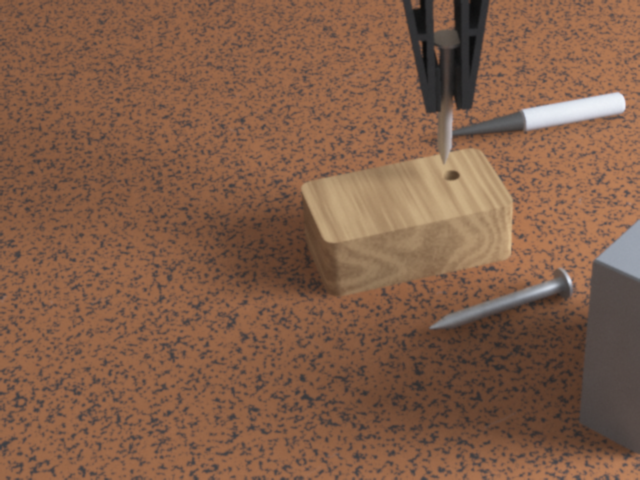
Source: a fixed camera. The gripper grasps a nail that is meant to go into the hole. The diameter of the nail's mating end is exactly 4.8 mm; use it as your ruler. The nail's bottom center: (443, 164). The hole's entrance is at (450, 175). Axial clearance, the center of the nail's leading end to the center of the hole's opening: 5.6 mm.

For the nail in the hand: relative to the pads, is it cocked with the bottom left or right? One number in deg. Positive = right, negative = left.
-3
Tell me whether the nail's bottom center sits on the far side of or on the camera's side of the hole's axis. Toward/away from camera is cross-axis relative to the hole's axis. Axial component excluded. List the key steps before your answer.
Bottom at (443, 164), hole at (450, 175)
Gap along the axis ≈ 5.6 mm
Pushed straight in, it lands at (444, 177)
Its miss has a component of 1.9 px towards the camera
Scale that way ≈ 1.69 px/mm
Offset = 1.9 / 1.69 = 1.1 mm
Answer: Camera's side
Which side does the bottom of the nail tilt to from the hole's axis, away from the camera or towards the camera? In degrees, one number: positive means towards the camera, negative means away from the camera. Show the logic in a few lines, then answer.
Bottom at (443, 164)
30 mm back along its center line: (445, 89)
If it were straight, that would be at (443, 88)
The difference has a component of 0.5 px towards the camera
At about 1.61 px/mm, that's 0.5 / 1.61 = 0.3 mm
Its top leans asin(0.3 / 30) = 1° that way, so its bottom points away from the camera
Answer: -1
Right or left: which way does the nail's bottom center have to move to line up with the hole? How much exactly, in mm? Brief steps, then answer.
Bottom at (443, 164), hole at (450, 175)
Gap along the axis ≈ 5.6 mm
Pushed straight in, it lands at (444, 177)
Its miss has a component of 6.8 px left
Scale that way ≈ 2.92 px/mm
Offset = 6.8 / 2.92 = 2.3 mm
Answer: Right, 2.3 mm
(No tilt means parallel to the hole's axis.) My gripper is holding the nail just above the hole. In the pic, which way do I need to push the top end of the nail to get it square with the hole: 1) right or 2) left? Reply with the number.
2
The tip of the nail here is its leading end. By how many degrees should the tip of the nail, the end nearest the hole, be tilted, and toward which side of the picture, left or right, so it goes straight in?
2° to the right
